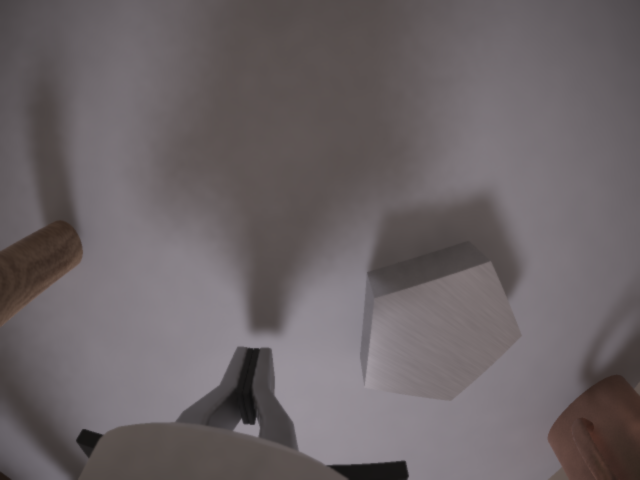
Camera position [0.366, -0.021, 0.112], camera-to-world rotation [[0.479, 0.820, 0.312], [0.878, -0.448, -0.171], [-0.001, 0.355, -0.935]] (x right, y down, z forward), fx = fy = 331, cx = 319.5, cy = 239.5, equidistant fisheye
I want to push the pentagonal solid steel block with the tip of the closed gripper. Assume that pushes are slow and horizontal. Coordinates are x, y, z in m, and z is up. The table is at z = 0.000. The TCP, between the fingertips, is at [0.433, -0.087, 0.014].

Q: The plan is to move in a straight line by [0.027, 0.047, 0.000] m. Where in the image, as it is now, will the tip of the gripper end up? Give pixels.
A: [392, 364]

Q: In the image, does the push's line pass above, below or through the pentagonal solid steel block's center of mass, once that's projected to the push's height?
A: Below it

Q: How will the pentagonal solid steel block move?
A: It slides, and turns counterclockwise by about 10° (seen from above).

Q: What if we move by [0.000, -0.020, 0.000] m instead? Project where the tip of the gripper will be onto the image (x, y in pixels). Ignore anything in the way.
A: [219, 377]
